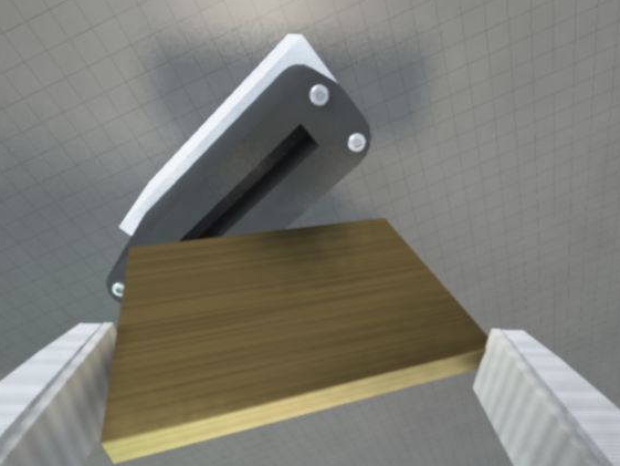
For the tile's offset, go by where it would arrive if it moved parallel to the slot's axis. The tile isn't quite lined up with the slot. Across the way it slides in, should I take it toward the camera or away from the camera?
away

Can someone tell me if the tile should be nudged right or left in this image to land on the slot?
It should be nudged left.

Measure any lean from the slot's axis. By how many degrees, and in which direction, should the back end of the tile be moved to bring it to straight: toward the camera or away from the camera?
5°, toward the camera

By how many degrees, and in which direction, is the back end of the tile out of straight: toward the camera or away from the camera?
5°, away from the camera

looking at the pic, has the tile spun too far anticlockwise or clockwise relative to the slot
clockwise

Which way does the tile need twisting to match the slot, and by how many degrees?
Counterclockwise, 43°

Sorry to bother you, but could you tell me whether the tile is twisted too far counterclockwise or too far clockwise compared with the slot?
Clockwise

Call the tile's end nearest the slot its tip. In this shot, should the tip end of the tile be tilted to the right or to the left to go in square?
It should be tilted to the right.

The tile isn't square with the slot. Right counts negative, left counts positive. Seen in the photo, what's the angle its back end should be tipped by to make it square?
9°

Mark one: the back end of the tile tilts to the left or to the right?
right
